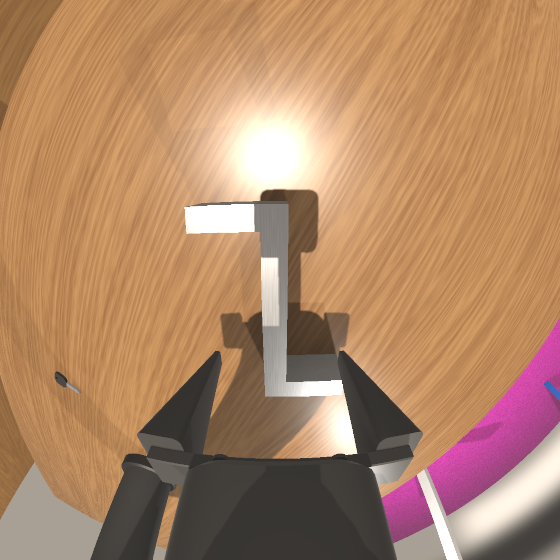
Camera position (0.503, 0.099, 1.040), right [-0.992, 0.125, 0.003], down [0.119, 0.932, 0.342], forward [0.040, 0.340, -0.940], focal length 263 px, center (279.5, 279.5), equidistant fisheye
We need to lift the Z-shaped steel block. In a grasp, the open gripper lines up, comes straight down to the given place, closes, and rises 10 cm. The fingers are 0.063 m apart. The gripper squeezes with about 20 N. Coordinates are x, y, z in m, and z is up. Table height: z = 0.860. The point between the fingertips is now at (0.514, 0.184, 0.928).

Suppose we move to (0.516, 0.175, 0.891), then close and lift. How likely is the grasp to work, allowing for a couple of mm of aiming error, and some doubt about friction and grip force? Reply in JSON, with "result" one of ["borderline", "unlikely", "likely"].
{"result": "likely"}
